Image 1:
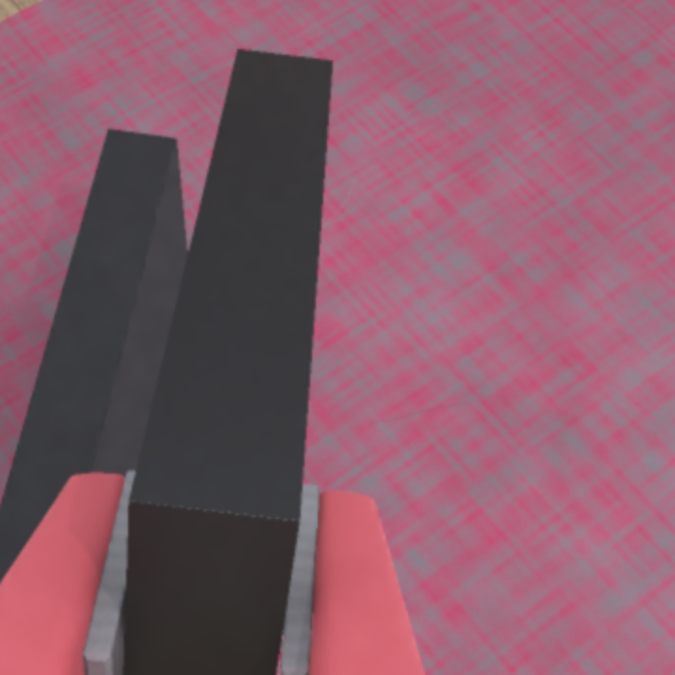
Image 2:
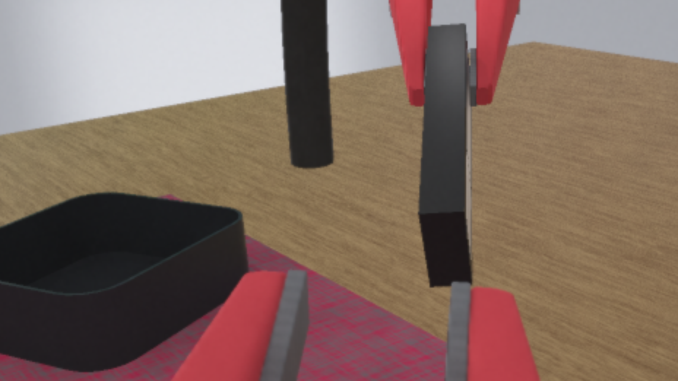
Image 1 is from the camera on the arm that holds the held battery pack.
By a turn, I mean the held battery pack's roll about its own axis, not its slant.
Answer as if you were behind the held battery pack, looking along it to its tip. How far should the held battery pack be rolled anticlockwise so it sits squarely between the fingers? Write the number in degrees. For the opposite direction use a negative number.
3

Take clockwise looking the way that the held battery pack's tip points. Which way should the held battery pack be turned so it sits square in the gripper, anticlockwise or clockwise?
anticlockwise

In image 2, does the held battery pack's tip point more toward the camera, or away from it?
toward

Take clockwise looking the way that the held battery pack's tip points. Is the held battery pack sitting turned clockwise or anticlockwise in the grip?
clockwise

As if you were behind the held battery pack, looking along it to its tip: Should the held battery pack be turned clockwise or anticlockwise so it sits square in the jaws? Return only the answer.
anticlockwise

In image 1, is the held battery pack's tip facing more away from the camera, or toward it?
away
